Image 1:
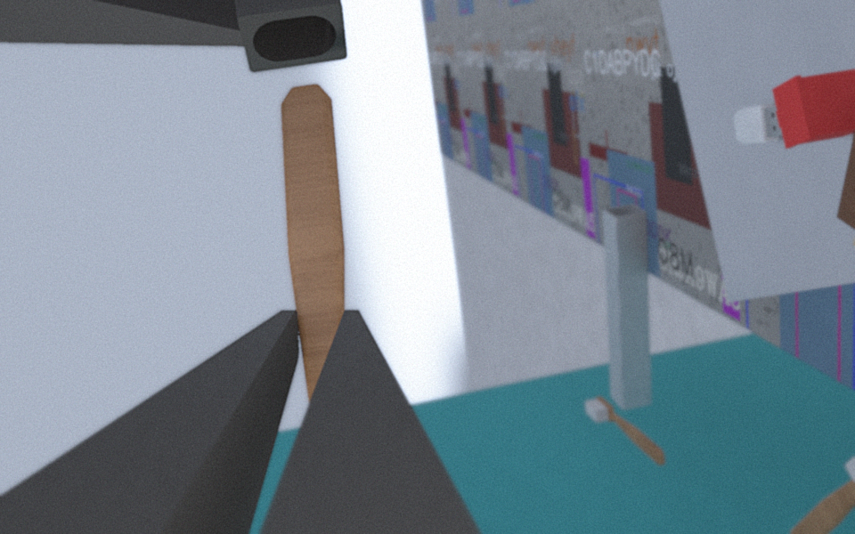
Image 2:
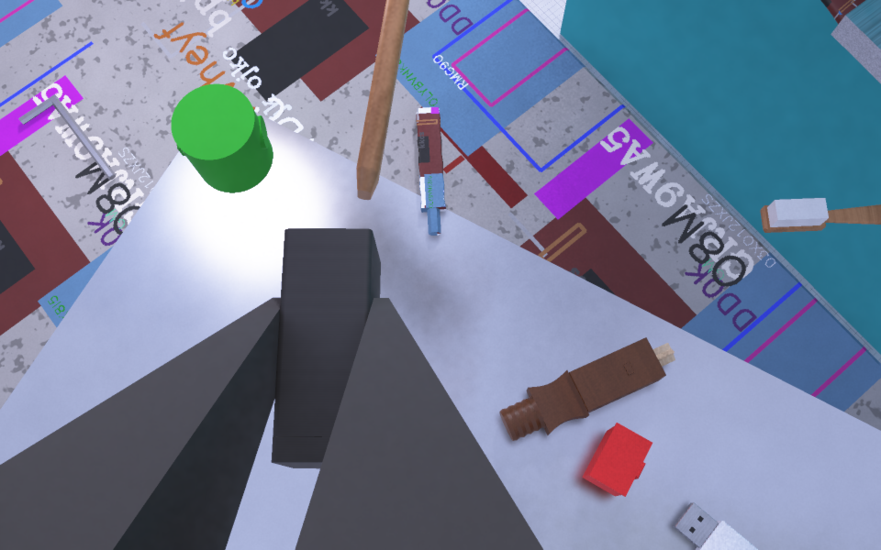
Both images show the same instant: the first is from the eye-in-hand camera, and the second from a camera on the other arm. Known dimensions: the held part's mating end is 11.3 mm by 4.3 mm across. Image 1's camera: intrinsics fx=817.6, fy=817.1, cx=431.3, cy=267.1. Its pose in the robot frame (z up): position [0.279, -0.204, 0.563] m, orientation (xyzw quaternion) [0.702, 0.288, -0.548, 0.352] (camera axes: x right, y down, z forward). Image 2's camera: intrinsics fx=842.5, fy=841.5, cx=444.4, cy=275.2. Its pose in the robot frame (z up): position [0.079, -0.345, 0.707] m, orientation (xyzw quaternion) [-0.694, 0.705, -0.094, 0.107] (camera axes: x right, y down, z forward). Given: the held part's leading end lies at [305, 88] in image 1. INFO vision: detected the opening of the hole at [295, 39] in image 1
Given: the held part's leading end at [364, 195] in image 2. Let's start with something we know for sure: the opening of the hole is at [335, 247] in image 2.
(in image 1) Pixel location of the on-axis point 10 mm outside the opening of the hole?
[300, 69]

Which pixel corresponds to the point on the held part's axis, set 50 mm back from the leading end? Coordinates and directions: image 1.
[319, 295]

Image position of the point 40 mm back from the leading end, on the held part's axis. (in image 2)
[397, 4]

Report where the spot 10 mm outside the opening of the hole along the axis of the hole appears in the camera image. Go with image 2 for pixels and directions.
[337, 197]

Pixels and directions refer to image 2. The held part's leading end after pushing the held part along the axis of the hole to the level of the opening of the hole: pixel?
[362, 248]

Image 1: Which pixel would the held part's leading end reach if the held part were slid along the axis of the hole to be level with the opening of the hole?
[299, 56]

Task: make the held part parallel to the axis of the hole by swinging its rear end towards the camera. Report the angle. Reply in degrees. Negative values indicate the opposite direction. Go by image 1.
+9

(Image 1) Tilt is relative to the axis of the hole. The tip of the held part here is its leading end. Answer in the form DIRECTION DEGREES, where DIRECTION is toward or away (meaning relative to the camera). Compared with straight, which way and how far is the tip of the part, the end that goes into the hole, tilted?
toward 9

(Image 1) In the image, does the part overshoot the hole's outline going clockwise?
No.

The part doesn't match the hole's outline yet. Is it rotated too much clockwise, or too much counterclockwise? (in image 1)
It's rotated too much counterclockwise.

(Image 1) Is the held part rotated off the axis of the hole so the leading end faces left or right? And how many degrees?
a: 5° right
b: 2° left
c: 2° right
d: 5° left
a

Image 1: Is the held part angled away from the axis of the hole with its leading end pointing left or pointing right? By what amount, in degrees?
Right, 5°

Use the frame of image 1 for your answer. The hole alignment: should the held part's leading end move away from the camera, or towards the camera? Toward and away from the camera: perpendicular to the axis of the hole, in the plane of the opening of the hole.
Towards

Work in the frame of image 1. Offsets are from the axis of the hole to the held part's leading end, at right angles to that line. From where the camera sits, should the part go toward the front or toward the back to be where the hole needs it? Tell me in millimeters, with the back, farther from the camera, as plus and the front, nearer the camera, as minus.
-5.0 mm

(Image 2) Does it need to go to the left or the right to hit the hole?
left
